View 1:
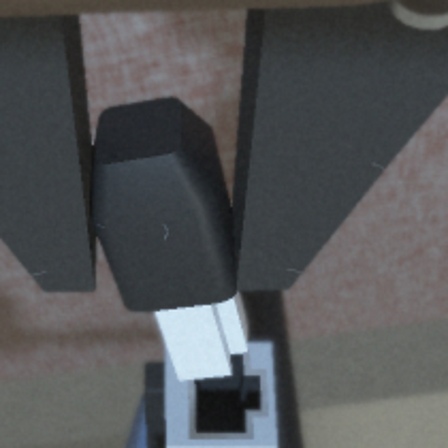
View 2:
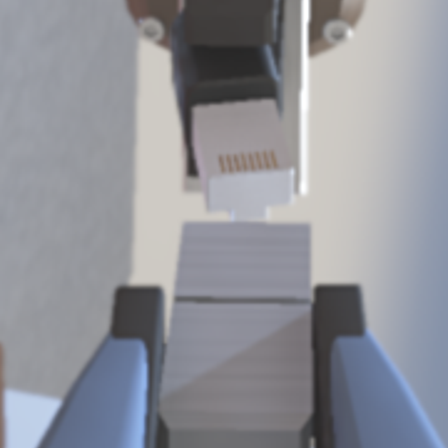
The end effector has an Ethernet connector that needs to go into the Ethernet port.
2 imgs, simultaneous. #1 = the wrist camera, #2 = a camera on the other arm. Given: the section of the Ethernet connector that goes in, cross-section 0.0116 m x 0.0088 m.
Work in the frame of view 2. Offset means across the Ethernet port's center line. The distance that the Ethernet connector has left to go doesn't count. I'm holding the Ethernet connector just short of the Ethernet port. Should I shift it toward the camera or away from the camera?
I should shift it away from the camera.
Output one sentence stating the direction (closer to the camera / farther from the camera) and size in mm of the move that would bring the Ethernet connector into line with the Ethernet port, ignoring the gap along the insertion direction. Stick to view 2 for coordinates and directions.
Move it 2.5 mm farther from the camera.
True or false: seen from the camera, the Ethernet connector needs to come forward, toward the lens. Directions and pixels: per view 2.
False
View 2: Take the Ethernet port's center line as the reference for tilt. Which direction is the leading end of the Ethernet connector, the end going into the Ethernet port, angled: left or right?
right
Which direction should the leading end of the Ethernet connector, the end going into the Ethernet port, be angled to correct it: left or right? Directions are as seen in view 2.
left
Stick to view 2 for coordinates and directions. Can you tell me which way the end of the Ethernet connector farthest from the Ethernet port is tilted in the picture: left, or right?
Left
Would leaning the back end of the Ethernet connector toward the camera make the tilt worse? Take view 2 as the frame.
Yes
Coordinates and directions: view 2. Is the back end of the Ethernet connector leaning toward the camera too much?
Yes
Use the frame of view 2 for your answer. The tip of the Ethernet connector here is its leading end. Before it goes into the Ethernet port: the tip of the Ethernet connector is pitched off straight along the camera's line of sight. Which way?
Away from the lens
